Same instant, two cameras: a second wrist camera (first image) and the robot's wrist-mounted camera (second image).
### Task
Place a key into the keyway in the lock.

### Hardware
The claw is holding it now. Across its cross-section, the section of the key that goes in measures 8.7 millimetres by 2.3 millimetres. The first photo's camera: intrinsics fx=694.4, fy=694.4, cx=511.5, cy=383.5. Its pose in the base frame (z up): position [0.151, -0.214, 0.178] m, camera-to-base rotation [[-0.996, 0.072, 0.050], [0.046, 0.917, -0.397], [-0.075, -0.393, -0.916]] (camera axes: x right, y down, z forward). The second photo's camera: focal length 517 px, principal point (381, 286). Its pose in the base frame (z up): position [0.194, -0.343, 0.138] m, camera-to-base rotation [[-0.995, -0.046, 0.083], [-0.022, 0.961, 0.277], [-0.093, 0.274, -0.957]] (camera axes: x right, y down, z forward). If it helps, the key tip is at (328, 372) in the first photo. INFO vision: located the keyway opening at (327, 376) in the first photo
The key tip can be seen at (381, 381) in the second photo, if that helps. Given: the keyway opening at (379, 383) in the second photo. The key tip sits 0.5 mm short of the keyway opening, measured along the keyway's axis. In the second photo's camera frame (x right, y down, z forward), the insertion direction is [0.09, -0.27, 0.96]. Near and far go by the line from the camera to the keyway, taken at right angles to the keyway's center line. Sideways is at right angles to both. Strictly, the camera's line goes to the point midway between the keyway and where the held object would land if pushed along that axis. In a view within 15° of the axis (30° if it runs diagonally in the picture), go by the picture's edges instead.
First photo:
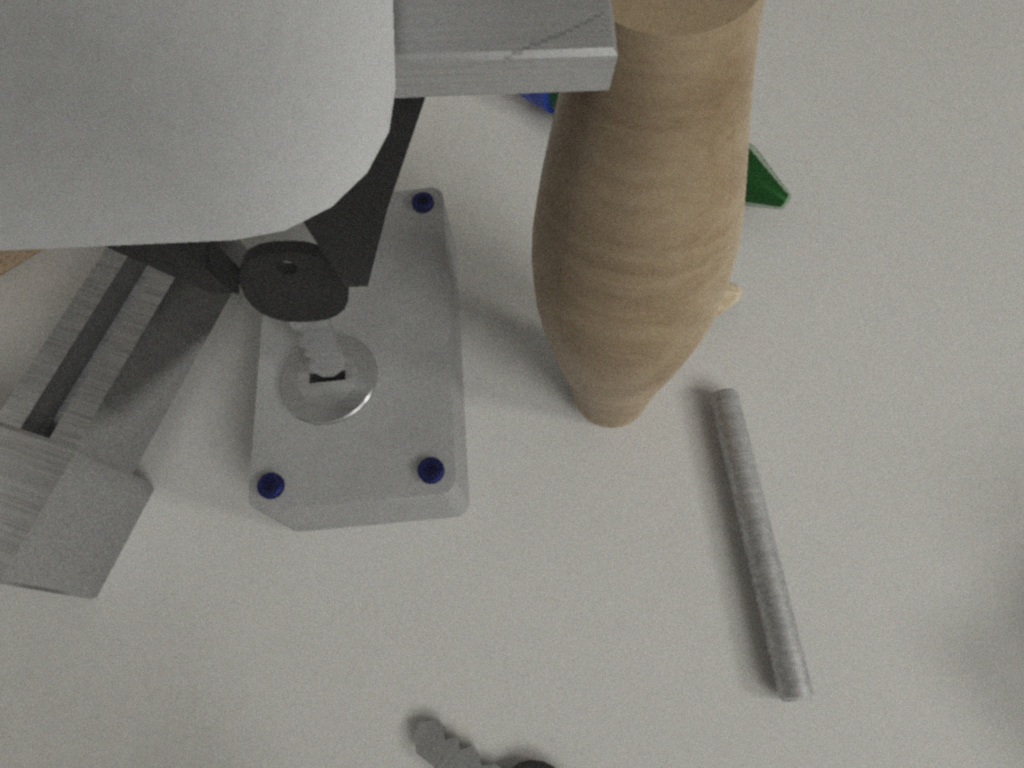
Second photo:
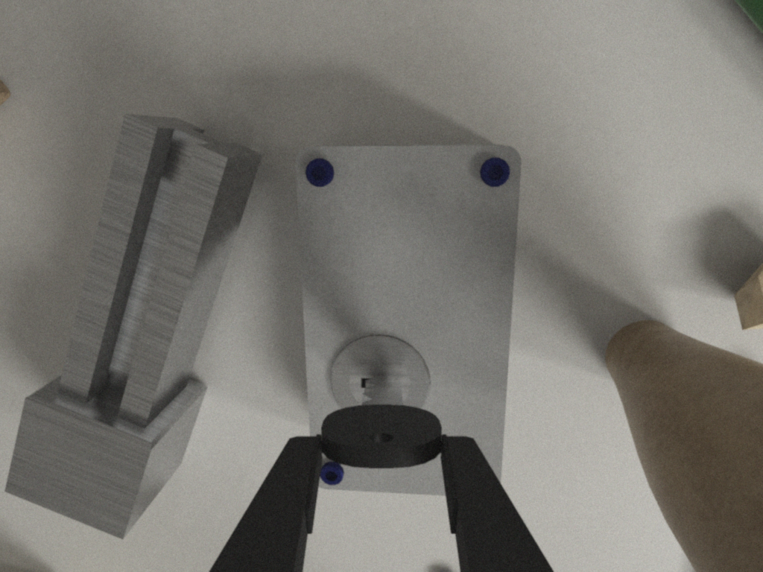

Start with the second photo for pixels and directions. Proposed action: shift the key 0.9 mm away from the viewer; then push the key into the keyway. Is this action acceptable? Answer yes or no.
No. Swing the key's back end 3.2° to the left and 11.2° away from the viewer, pivoting on its tip. Then make that move, and guide it straight in.
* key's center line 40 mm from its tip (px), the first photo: (285, 257)
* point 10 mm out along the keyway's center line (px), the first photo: (313, 359)
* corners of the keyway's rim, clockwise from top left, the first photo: (309, 373), (345, 370), (345, 379), (309, 383)
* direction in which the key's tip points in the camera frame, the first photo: [-0.01, 0.56, 0.83]
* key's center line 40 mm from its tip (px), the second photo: (381, 450)
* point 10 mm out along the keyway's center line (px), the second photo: (375, 404)
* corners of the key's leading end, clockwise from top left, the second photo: (376, 376), (386, 376), (386, 386), (376, 386)
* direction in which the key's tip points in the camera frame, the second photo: [0.00, -0.10, 1.00]
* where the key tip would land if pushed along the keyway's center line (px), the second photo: (381, 380)
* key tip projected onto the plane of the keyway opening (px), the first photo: (329, 373)
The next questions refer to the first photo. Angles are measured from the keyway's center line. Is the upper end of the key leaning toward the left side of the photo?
No
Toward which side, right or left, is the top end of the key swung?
right
